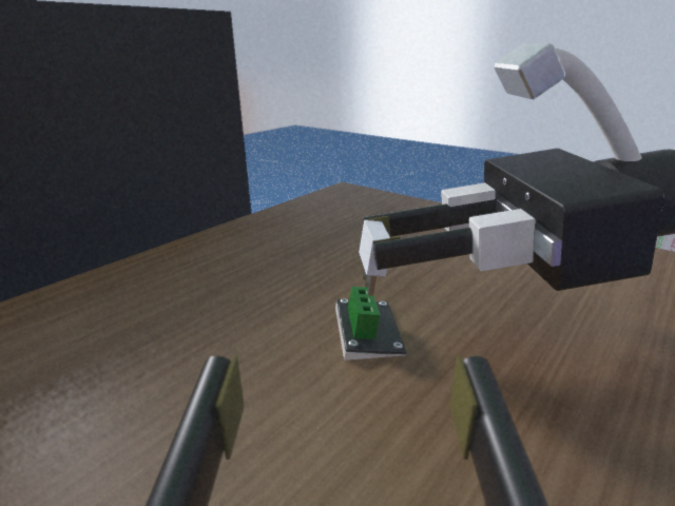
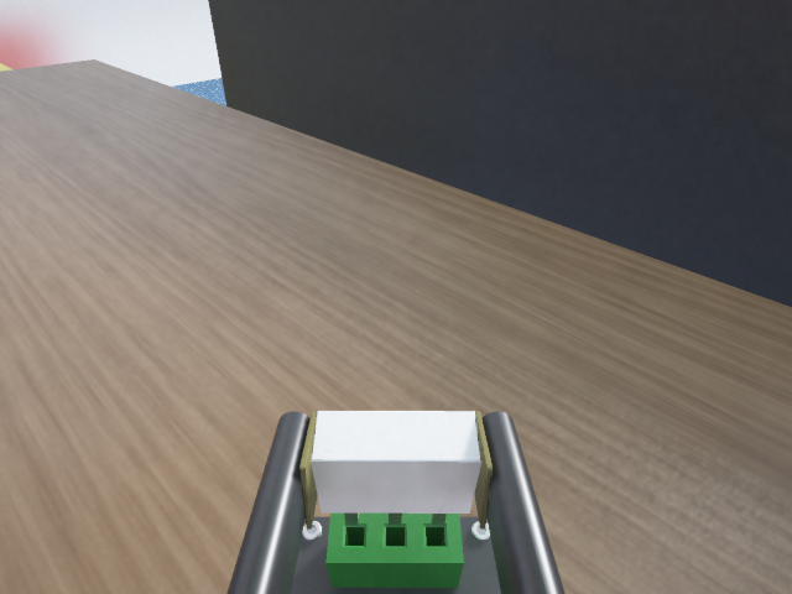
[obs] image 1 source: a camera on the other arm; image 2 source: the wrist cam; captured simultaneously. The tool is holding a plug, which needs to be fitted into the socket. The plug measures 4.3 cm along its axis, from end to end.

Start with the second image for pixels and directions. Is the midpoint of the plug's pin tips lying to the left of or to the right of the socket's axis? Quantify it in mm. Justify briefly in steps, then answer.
Leading end at (395, 519), socket at (395, 535)
Gap along the axis ≈ 11.3 mm
Pushed straight in, it lands at (395, 535)
Its miss has a component of 0.0 px left
Scale that way ≈ 3.37 px/mm
Offset = 0.0 / 3.37 = 0.0 mm
=> 0.0 mm
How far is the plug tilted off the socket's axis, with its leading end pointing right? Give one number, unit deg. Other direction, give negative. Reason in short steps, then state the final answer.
Leading end at (395, 519)
30 mm back along its center line: (395, 464)
If it were straight, that would be at (395, 464)
The difference has a component of 0.5 px right
At about 4.12 px/mm, that's 0.5 / 4.12 = 0.1 mm
Its rear end leans asin(0.1 / 30) = 0° that way
=> 0
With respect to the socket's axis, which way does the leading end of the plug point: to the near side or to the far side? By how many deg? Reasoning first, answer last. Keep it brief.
If it were straight, the plug would be seen about 24° from end-on
It's seen about 24° from end-on
Its rear end leans 24 - 24 = 0°
=> 0°
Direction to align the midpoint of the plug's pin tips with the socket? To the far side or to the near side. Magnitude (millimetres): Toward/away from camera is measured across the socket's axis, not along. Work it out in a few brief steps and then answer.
The second image: leading end at (395, 519), socket at (395, 535)
The first image: leading end at (367, 286), socket at (365, 299)
Let g be the gap along the axis, d the offset away from the second image's camera, and s the offset to the right in the second image
s ≈ 0.0 mm
In the second image it looks 4.2 mm out along the axis: 0.38 g + 0.92 d = 4.2
In the first image it looks 9.9 mm out along the axis: 0.88 g - 0.11 d + 0.47 s = 9.9
Solving: g = 11.2 mm, d = -0.1 mm
=> Far side, 0.1 mm
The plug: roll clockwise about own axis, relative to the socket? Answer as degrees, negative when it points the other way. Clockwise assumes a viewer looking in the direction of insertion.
0
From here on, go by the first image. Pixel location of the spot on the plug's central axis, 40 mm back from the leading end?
(376, 234)
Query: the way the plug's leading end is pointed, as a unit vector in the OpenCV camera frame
[-0.14, 0.91, 0.40]
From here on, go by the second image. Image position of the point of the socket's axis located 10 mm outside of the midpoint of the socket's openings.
(395, 520)
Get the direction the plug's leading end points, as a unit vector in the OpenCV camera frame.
[-0.01, 0.73, 0.68]
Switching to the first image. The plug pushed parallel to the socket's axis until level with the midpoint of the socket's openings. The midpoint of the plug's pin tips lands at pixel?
(365, 299)
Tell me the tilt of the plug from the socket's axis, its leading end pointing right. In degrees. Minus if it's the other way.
0
